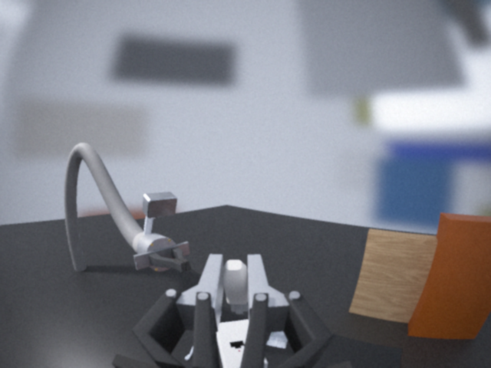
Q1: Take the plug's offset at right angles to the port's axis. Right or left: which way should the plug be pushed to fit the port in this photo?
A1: It should be pushed to the left.
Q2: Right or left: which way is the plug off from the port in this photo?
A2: It's off to the right.
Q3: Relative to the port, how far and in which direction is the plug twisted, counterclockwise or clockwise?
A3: It's twisted 14° clockwise.
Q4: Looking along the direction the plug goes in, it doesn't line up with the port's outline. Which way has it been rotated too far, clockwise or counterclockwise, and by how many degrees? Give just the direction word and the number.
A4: clockwise 14
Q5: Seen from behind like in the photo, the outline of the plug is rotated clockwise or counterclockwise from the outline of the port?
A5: clockwise
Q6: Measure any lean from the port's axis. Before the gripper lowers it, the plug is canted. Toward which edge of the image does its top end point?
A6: Left
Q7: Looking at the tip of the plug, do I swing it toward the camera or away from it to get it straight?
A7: Toward
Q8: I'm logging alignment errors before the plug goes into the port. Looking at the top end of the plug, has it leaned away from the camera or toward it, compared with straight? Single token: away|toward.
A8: toward
